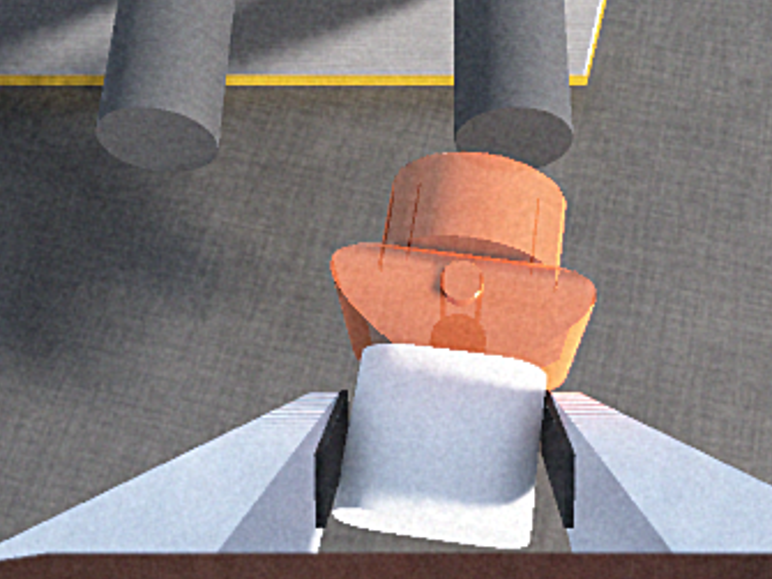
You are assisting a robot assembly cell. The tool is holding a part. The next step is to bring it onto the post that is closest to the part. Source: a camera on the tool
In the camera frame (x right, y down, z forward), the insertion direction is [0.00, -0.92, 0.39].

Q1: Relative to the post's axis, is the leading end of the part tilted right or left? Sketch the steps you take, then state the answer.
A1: Leading end at (478, 198)
50 mm back along its center line: (442, 444)
If it were straight, that would be at (482, 446)
The difference has a component of 39.6 px left
At about 5.64 px/mm, that's 39.6 / 5.64 = 7.0 mm
Its rear end leans asin(7.0 / 50) = 8° that way, so its leading end points right
Answer: Right
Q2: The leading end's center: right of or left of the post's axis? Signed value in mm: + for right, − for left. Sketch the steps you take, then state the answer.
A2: Leading end at (478, 198), post at (513, 141)
Gap along the axis ≈ 13.2 mm
Pushed straight on, it lands at (477, 141)
Its miss has a component of 35.7 px left
Scale that way ≈ 4.92 px/mm
Offset = 35.7 / 4.92 = 7.3 mm
Answer: -7.3
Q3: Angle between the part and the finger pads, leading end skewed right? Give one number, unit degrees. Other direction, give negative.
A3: 8
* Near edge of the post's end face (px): (513, 107)
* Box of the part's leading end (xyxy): [393, 150, 565, 238]
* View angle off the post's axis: 57°
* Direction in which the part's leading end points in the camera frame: [0.14, -0.91, 0.38]
